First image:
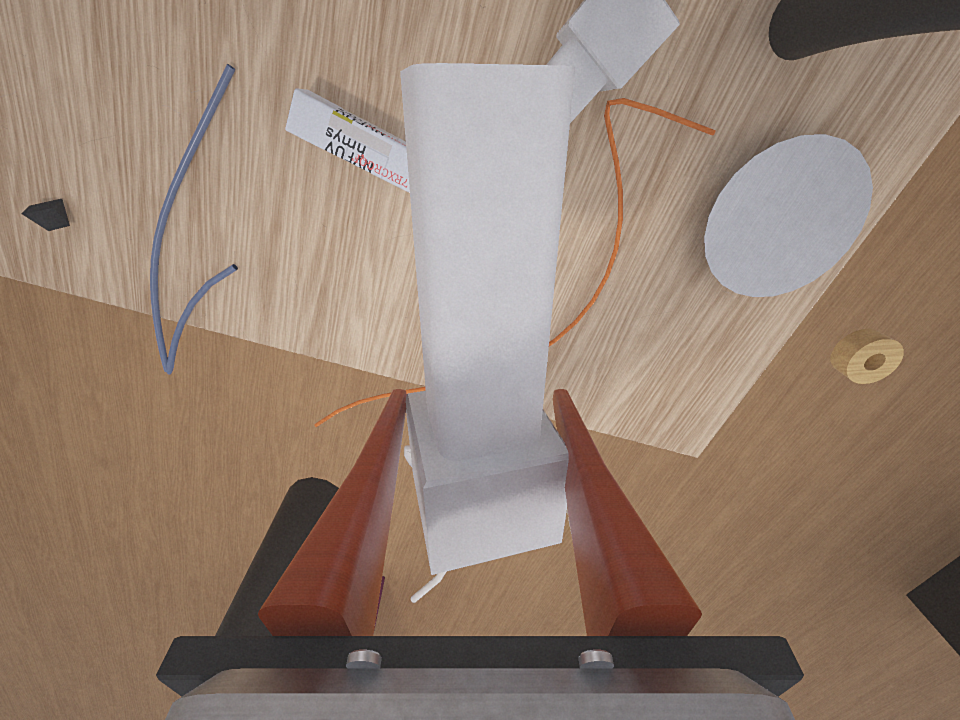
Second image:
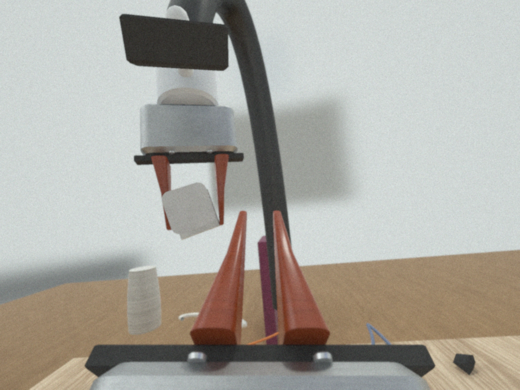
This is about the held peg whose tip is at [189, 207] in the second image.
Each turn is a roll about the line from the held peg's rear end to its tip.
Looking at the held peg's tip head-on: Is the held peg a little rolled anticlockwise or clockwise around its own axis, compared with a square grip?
Anticlockwise
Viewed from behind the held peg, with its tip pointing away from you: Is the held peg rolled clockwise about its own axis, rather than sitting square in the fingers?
Yes
